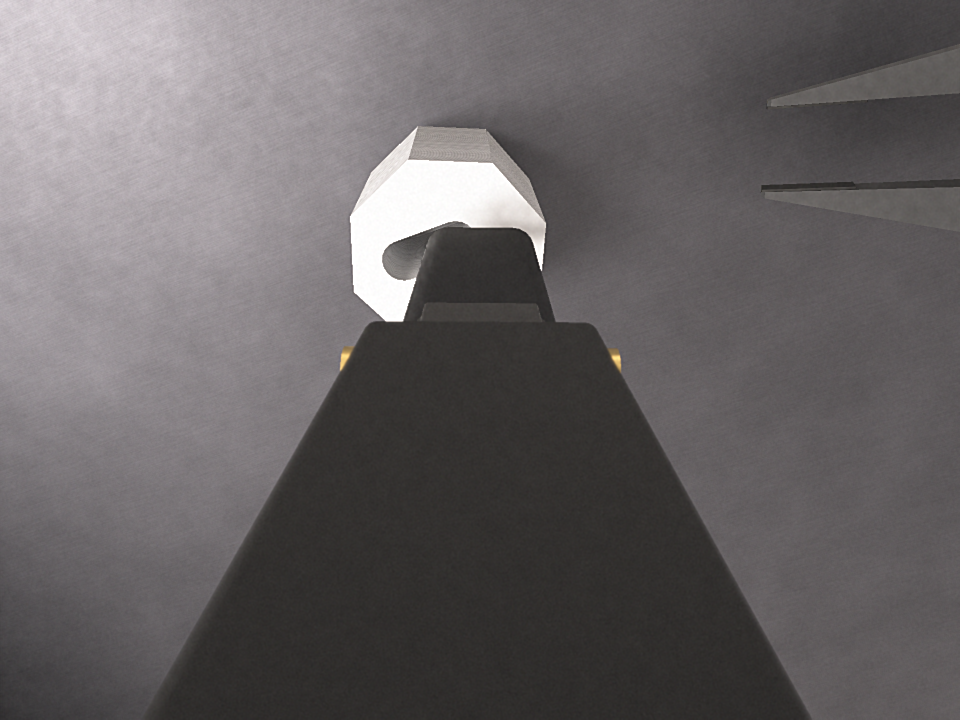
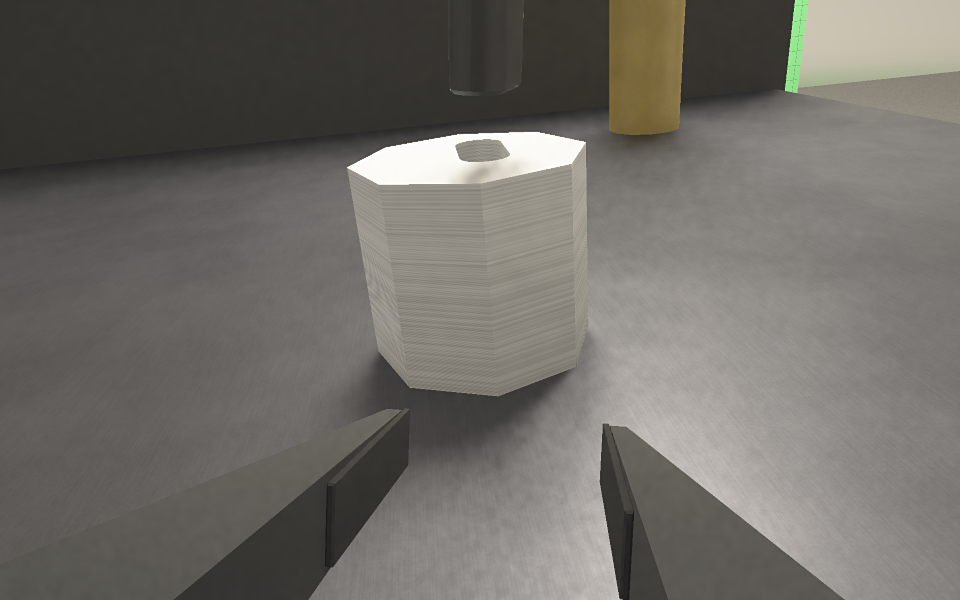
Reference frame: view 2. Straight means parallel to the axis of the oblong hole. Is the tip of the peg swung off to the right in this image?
No.
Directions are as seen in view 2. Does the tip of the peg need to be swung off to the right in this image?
Yes.
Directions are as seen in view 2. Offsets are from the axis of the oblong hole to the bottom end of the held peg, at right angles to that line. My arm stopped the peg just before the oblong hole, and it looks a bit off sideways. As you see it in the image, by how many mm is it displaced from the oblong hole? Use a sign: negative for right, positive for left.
-3 mm
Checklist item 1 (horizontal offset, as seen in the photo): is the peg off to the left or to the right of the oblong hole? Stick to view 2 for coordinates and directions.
Right
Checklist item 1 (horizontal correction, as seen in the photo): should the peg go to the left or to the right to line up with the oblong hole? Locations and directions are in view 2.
Left
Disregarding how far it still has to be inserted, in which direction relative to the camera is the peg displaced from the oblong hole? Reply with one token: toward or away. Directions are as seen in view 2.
toward
